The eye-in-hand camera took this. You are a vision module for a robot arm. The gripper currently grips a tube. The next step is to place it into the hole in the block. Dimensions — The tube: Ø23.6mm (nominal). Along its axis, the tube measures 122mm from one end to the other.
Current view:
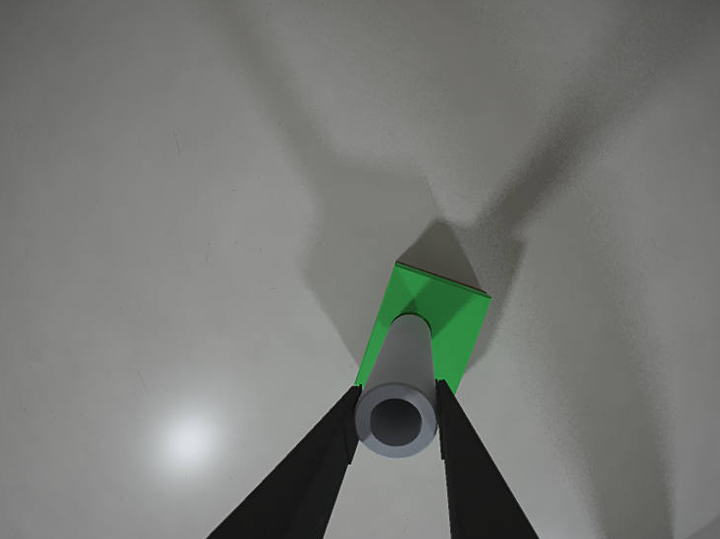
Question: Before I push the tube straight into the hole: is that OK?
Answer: Yes. It's lined up and straight, so guide it straight in.
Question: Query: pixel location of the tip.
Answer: [409, 335]
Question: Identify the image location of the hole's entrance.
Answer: [410, 333]
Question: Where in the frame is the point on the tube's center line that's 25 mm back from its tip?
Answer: [407, 345]
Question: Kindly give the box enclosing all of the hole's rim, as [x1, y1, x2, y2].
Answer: [388, 312, 431, 353]
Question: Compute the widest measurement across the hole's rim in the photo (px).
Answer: 43
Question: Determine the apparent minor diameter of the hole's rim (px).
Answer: 42
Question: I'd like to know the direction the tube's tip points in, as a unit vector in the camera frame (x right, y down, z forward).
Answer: [0.08, -0.07, 0.99]
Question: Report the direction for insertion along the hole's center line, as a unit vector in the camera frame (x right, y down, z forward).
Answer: [0.08, -0.07, 0.99]
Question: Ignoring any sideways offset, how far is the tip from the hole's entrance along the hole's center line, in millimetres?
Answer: Unclear from nearly end-on: roughly 0 to 17 mm. A look from the side would settle it.
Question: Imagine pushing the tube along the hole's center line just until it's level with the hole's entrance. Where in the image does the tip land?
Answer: [409, 333]
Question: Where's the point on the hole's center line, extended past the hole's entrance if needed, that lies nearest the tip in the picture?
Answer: [409, 335]
